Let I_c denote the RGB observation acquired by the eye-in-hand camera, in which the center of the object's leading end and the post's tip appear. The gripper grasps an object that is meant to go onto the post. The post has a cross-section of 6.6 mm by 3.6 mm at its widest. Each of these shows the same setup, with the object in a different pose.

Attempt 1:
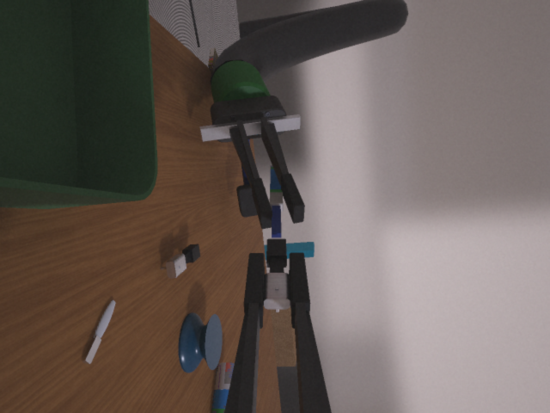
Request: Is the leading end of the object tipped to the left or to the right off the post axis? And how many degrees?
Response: 0.0°

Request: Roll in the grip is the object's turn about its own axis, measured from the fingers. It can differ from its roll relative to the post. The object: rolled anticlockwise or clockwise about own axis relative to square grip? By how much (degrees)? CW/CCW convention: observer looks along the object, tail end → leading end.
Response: 0.0°

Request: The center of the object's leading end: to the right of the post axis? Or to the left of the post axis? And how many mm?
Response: 0.0 mm

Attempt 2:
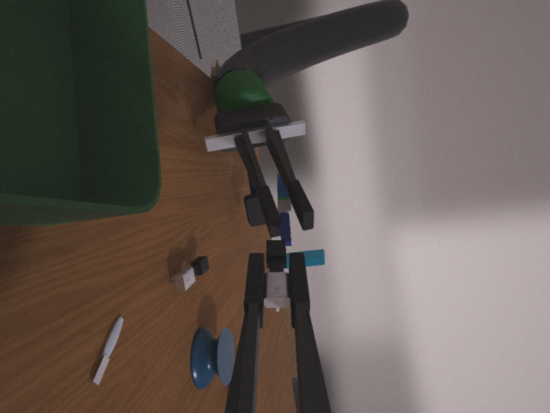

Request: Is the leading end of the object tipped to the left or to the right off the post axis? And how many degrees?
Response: left, 0.6°

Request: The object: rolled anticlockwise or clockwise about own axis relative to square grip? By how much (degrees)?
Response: 0.0°

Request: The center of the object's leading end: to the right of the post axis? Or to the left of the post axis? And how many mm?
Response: left, 6.5 mm

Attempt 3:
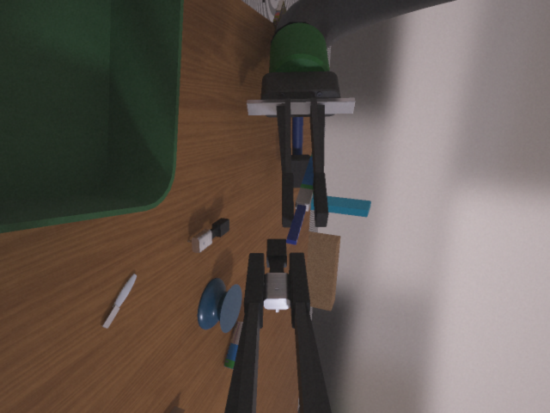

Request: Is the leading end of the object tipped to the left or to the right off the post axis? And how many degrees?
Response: left, 11.7°

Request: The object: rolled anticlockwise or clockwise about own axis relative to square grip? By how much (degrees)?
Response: 0.0°

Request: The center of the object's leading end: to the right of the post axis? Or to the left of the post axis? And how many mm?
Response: left, 8.5 mm

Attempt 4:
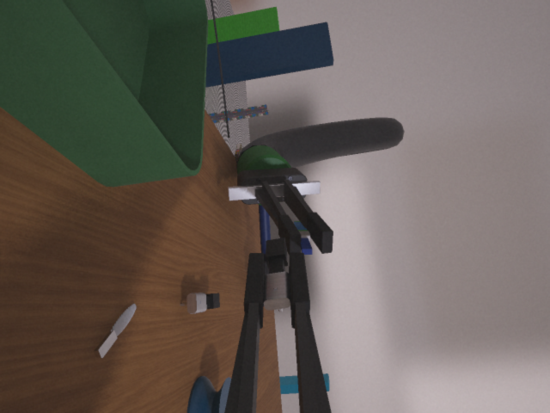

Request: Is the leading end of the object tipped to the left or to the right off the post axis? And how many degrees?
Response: left, 1.2°

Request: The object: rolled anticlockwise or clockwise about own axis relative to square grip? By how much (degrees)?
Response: anticlockwise, 10.4°

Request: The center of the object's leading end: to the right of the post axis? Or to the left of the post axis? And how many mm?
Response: left, 19.6 mm

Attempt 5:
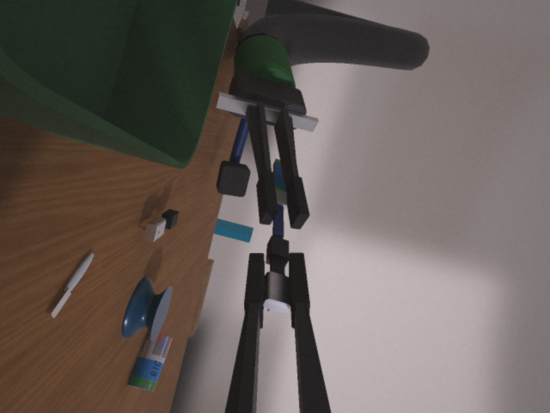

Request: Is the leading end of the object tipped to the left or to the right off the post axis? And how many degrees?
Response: 0.0°

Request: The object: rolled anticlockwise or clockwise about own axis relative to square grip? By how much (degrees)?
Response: clockwise, 21.9°

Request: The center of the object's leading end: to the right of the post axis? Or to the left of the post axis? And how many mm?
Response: 0.0 mm

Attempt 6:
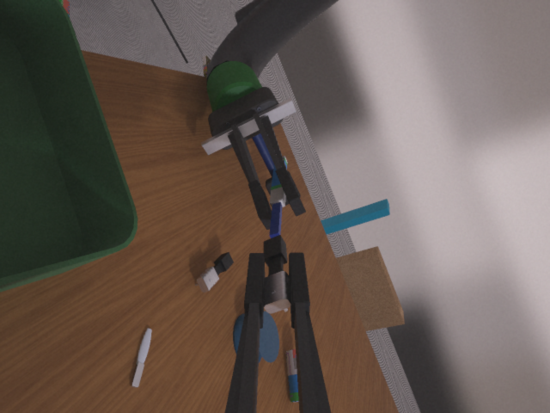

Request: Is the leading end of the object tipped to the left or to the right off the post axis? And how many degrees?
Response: left, 4.4°

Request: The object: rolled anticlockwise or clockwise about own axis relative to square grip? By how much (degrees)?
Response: anticlockwise, 25.6°

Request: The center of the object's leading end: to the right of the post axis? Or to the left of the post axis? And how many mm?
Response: right, 0.4 mm

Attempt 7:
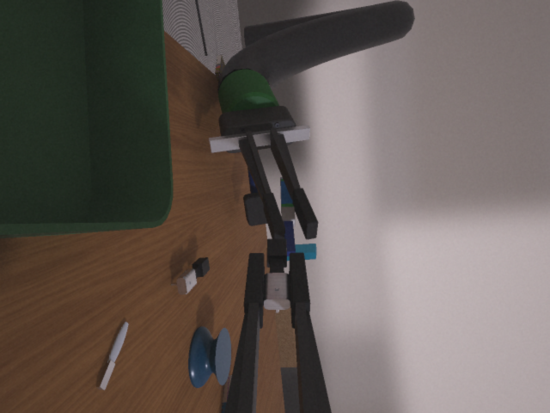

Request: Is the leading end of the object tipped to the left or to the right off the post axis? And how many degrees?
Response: right, 0.2°

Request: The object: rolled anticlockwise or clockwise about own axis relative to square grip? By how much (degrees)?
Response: 0.0°

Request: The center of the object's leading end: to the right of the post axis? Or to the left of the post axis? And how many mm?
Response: left, 8.4 mm

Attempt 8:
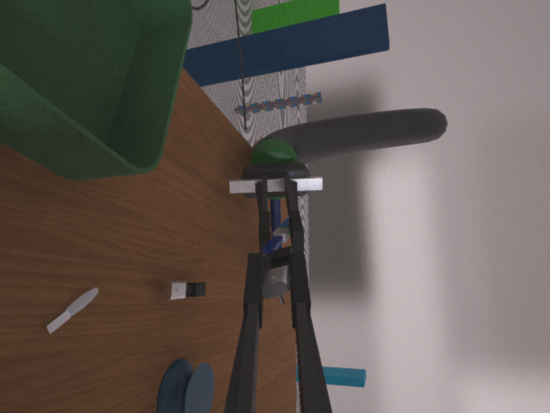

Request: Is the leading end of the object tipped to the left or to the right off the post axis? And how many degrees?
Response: left, 3.9°

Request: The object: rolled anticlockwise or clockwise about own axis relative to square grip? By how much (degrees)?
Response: anticlockwise, 18.5°

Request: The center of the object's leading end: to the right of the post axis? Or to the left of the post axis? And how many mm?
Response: right, 11.1 mm
